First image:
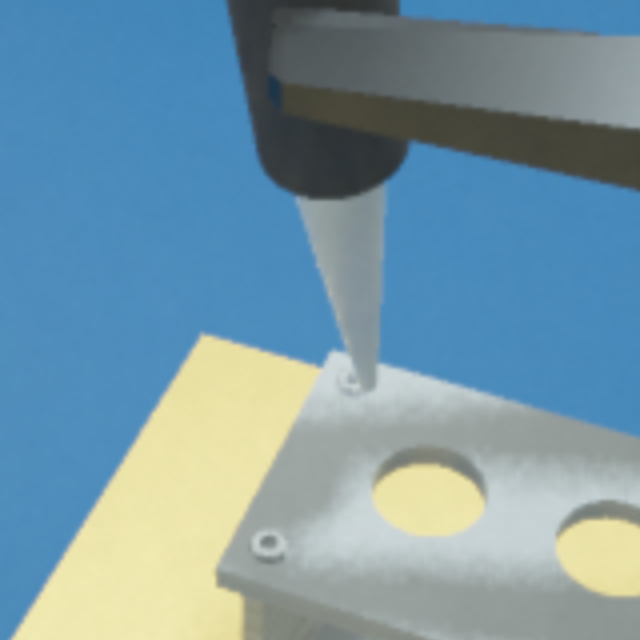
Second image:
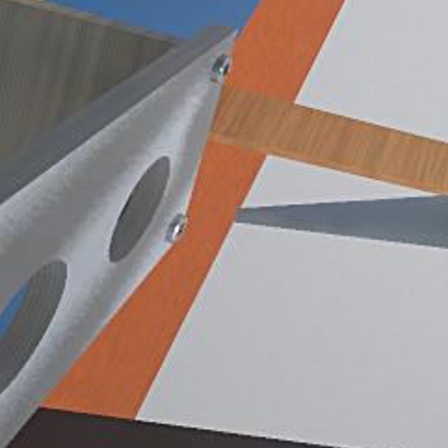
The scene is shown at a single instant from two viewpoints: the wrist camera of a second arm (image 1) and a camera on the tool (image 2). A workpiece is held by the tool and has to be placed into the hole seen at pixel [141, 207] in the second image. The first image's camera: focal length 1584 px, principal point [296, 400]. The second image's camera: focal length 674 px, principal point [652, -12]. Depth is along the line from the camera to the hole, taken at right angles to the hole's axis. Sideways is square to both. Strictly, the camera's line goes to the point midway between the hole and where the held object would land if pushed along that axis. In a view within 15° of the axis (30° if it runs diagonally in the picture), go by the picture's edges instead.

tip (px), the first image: [368, 384]
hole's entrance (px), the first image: [429, 490]
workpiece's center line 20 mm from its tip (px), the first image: [355, 295]
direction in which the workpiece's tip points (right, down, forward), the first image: [0.12, 0.55, 0.83]
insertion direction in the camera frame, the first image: [0.00, 0.68, 0.73]
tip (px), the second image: [236, 215]
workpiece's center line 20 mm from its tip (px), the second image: [359, 218]
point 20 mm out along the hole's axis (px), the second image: [279, 236]
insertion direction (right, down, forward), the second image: [-0.92, -0.31, -0.25]
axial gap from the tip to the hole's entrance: 10.6 mm
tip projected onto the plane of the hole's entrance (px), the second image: [169, 201]
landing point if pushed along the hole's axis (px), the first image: [365, 436]

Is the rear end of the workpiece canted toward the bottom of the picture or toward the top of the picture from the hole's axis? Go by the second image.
up

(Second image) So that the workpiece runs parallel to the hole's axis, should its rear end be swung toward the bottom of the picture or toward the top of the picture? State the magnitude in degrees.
10.6 deg down

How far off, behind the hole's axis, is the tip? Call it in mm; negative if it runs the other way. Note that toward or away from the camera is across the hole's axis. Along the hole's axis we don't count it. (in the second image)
12.7

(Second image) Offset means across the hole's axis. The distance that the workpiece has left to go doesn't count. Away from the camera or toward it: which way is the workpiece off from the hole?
away

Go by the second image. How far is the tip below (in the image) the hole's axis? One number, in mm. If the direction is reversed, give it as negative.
-1.8

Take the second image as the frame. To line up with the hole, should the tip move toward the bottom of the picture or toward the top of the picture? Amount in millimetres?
1.8 mm down
